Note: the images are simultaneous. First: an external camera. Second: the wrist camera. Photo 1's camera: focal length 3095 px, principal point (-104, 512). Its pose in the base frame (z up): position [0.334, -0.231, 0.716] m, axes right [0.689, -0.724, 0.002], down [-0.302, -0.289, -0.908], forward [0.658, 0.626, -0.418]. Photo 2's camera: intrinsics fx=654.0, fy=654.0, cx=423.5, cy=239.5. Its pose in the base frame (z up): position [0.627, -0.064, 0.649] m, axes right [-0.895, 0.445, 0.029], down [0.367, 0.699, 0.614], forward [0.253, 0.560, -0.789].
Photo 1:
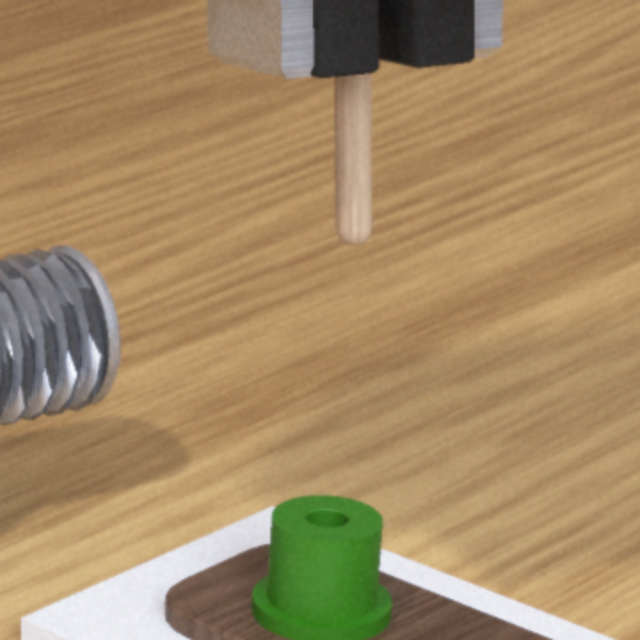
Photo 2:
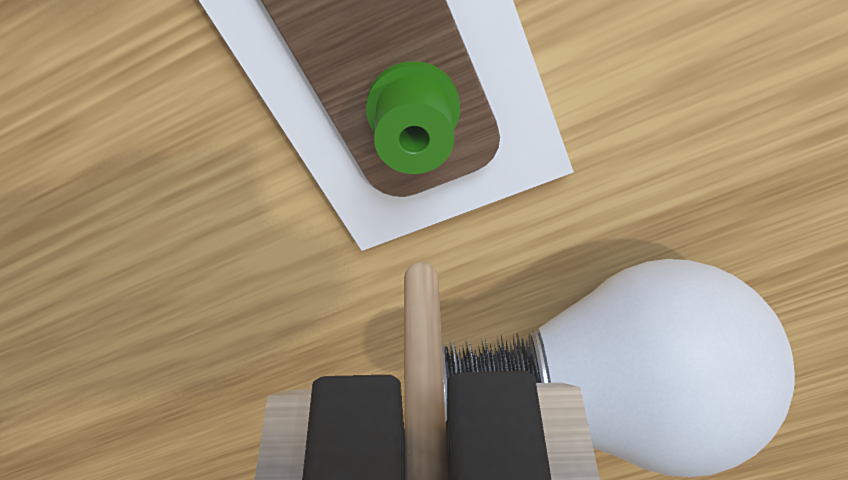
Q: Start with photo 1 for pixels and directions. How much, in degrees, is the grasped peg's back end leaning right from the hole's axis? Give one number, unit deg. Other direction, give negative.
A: -4

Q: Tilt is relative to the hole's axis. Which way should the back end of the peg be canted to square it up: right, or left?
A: It should be canted right.

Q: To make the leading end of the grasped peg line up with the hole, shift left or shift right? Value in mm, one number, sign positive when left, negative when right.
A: 1

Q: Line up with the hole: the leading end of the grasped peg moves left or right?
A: left

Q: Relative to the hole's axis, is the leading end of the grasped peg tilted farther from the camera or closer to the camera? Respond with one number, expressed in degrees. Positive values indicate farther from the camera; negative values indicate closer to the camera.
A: -8

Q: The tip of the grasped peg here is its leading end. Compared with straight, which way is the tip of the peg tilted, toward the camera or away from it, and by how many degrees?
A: Toward the camera, 8°

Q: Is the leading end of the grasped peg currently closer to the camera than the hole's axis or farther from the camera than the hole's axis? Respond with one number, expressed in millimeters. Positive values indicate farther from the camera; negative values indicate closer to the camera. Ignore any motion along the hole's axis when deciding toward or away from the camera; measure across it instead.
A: -3

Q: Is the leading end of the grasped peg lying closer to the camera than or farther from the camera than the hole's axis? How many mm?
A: 3 mm closer

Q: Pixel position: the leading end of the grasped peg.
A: (353, 245)

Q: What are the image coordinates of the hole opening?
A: (327, 517)

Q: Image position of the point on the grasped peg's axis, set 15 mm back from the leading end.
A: (353, 130)

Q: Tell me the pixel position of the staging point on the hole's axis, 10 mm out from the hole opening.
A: (331, 450)

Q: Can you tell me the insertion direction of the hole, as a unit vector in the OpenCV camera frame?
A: [0.00, 0.91, 0.42]

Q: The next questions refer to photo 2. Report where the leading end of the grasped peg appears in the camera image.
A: (420, 266)

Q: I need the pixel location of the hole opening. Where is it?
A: (414, 139)

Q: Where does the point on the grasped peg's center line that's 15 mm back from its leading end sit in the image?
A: (423, 358)

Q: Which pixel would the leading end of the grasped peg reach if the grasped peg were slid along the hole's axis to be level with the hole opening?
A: (415, 126)

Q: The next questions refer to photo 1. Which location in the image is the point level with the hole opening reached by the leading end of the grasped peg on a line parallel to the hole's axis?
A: (335, 526)

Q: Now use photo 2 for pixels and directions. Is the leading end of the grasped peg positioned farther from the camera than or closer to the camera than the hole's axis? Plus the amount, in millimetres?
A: 3 mm closer

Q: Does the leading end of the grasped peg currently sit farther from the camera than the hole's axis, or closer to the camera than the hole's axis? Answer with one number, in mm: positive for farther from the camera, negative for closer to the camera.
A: -3

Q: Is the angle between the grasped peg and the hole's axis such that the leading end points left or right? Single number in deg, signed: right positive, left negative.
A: 1
